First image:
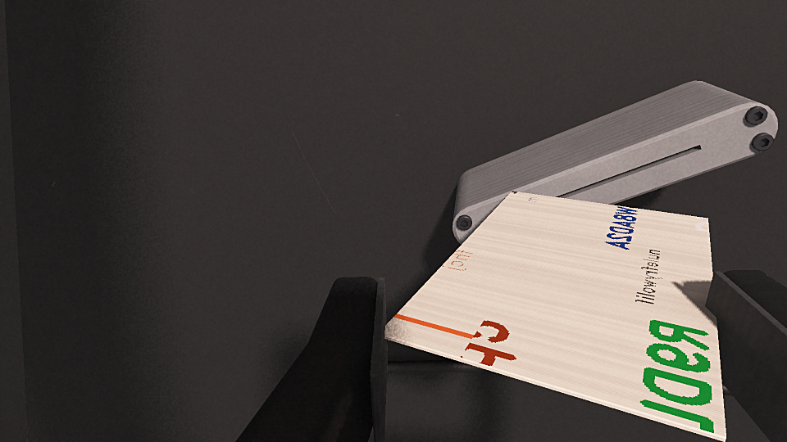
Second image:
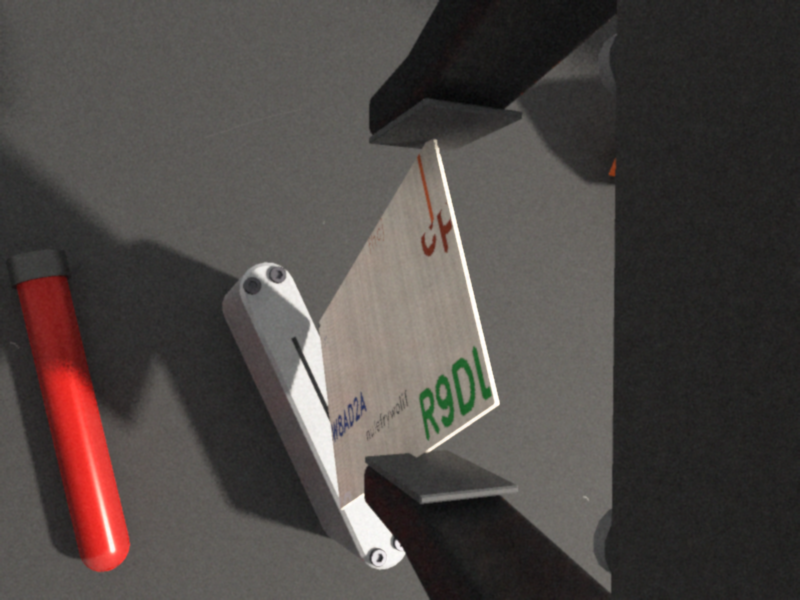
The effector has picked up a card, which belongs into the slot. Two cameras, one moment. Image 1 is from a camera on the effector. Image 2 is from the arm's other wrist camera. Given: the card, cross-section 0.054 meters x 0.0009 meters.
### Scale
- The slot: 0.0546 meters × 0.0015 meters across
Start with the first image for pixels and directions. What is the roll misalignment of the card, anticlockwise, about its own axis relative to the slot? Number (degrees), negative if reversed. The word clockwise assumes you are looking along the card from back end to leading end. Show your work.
Across its leading end, its midline runs from [516, 192] to [701, 218]
Matched to the slot, that would run from [521, 224] to [700, 181]
So it's rolled about 24° clockwise
Answer: -24

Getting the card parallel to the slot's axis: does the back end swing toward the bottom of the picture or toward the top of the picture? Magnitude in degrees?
0°

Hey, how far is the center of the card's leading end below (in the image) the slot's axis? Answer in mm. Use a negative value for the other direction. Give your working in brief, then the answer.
Leading end at [602, 204], slot at [606, 180]
Gap along the axis ≈ 11.3 mm
Pushed straight in, it lands at [594, 191]
Its miss has a component of 11.4 px toward the bottom of the picture
Scale that way ≈ 3.05 px/mm
Offset = 11.4 / 3.05 = 3.7 mm
Answer: 3.7
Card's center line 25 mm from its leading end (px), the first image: [588, 236]
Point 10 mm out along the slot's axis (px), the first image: [614, 192]
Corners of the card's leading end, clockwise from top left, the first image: [516, 191], [702, 217], [701, 220], [516, 194]
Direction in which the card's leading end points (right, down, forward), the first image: [0.47, -0.35, 0.81]
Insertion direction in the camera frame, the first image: [0.16, -0.40, 0.90]
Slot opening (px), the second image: [331, 420]
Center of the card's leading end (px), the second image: [329, 410]
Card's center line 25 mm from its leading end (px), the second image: [356, 379]
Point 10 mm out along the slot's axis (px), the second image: [341, 421]
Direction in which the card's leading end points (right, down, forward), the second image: [-0.35, 0.46, 0.81]
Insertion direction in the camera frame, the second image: [-0.37, 0.14, 0.92]
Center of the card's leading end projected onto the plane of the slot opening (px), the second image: [319, 409]
